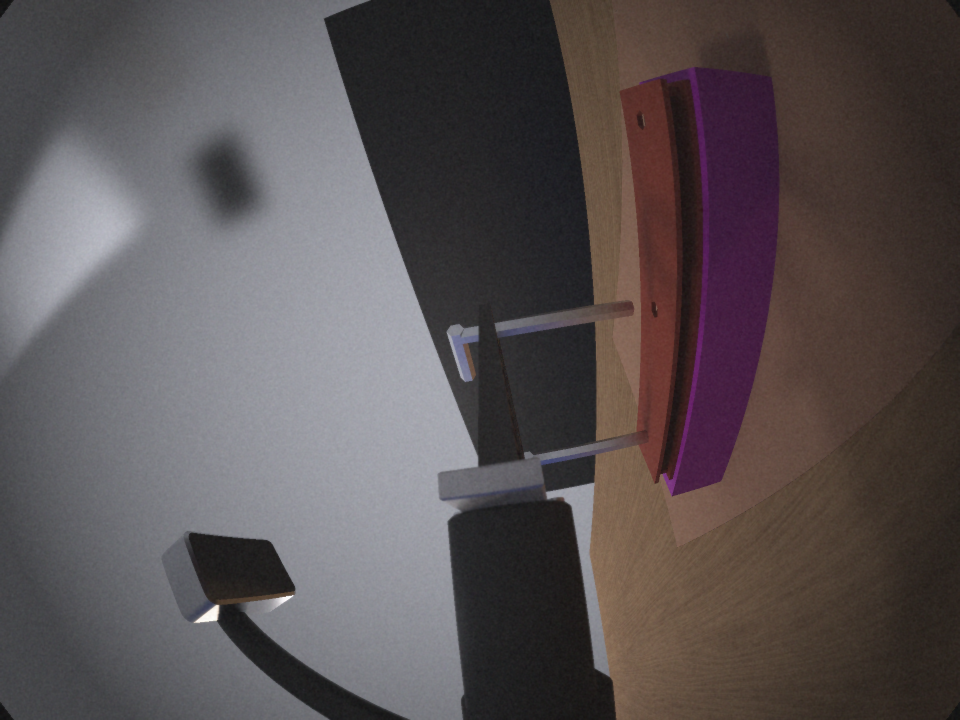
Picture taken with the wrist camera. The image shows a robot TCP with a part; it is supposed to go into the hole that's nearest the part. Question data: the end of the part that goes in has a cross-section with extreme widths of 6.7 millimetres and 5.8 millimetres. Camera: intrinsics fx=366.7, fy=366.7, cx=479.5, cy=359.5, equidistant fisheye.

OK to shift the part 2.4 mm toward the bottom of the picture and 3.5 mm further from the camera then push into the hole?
Not yet. That move goes the wrong way. Swing the part's rear end 3° further from the camera, pivoting on its leading end. Turn it 16° anticlockwise, as seen from its rear end. Move the part 2.4 mm toward the bottom of the picture and 3.5 mm nearer to the camera. Then push it straight in.
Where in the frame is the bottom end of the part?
(631, 307)
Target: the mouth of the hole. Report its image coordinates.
(654, 309)
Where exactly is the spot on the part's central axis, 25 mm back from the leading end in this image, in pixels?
(571, 316)
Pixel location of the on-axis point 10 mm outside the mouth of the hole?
(631, 313)
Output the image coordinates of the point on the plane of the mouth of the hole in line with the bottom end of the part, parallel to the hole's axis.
(650, 304)
